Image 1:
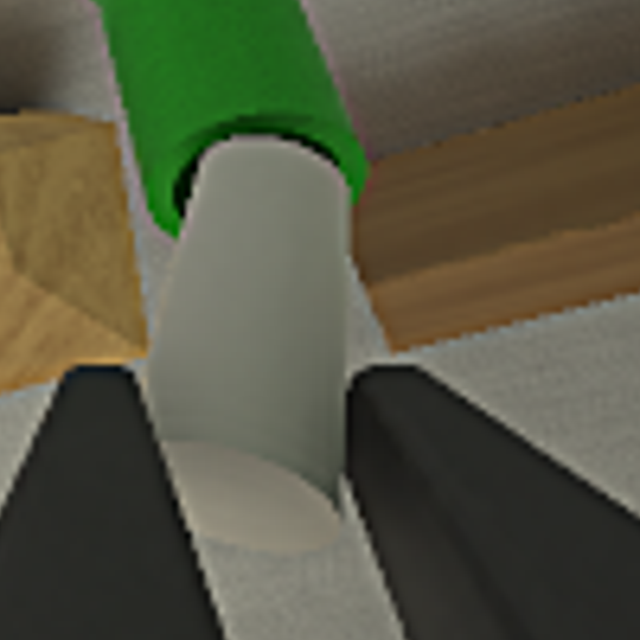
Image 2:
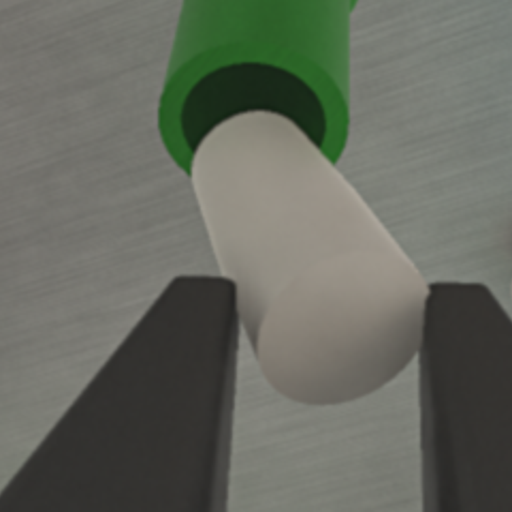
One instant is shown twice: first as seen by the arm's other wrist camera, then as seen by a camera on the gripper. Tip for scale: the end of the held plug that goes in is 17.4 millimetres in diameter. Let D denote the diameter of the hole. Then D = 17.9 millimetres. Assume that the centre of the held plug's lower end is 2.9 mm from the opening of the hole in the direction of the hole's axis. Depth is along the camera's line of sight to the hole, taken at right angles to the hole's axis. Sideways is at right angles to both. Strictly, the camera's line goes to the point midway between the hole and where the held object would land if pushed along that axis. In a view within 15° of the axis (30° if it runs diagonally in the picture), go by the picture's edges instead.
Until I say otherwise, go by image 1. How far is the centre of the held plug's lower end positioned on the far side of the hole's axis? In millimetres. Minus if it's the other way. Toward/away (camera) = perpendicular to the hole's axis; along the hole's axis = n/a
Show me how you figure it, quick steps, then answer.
Image 1: tip at [272, 182], hole at [255, 186]
Image 2: tip at [250, 165], hole at [253, 123]
Let g be the gap along the axis, d the offset away from image 1's camera, and s the offset to the right in image 1
s ≈ 1.8 mm
In image 1 it looks 0.0 mm out along the axis: 0.8 g + 0.59 d = 0.0
In image 2 it looks 5.1 mm out along the axis: 0.58 g - 0.71 d + 0.39 s = 5.1
Solving: g = 2.9 mm, d = -3.9 mm
So: -3.9
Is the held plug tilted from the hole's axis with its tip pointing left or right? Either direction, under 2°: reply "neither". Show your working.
Tip at [272, 182]
30 mm back along its center line: [233, 459]
If it were straight, that would be at [368, 462]
The difference has a component of 128.6 px left
At about 11.65 px/mm, that's 128.6 / 11.65 = 11.0 mm
Its rear end leans asin(11.0 / 30) = 22° that way, so its tip points right
So: Right
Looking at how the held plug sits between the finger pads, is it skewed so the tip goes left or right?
Right
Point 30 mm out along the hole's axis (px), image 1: [344, 455]
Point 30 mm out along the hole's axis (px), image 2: [233, 295]
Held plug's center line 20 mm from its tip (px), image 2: [302, 255]
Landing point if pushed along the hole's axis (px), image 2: [252, 151]
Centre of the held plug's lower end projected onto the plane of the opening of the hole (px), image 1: [265, 160]
